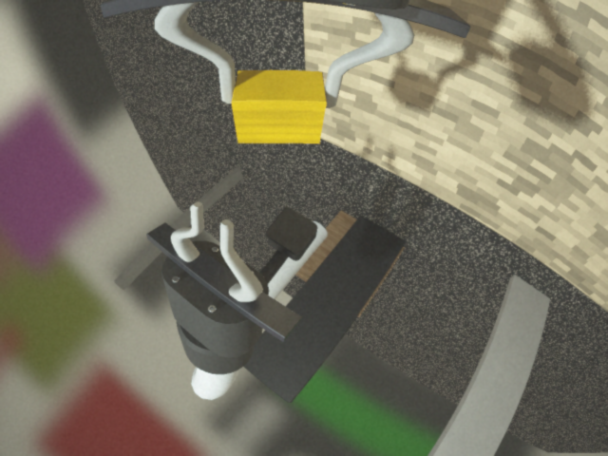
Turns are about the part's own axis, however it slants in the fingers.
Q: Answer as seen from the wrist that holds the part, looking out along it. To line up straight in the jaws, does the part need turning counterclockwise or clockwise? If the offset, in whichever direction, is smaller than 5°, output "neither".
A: neither

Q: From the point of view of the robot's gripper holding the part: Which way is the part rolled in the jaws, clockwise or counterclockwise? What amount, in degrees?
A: 1° counterclockwise

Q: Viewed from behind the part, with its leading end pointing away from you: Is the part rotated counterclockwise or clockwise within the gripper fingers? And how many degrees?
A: 1° counterclockwise

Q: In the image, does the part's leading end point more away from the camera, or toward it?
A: Away
